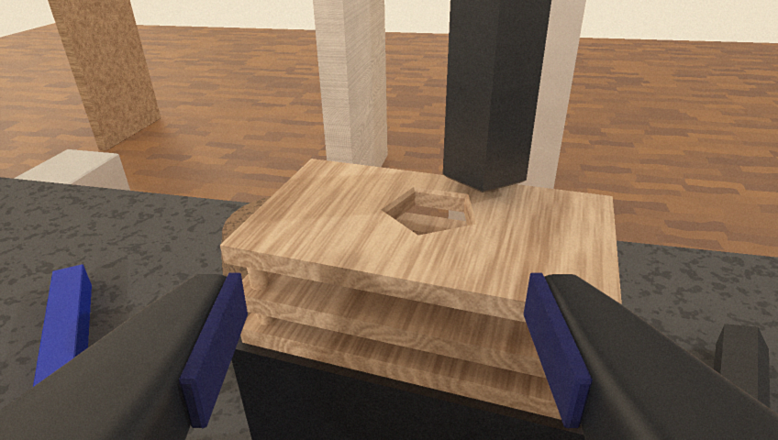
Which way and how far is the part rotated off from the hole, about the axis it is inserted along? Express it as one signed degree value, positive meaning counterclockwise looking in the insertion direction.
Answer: +7°

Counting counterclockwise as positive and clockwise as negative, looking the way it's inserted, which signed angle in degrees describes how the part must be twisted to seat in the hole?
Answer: -7°

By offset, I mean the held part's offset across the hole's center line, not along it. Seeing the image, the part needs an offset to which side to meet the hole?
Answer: The left

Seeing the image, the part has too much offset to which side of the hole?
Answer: The right

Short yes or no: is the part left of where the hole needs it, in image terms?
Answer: No

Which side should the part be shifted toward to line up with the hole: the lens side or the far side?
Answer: the lens side

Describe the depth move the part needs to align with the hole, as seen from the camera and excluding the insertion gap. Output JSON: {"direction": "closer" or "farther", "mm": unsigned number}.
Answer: {"direction": "closer", "mm": 15.4}

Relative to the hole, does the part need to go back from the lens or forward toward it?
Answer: Forward toward the lens, 15.4 mm.
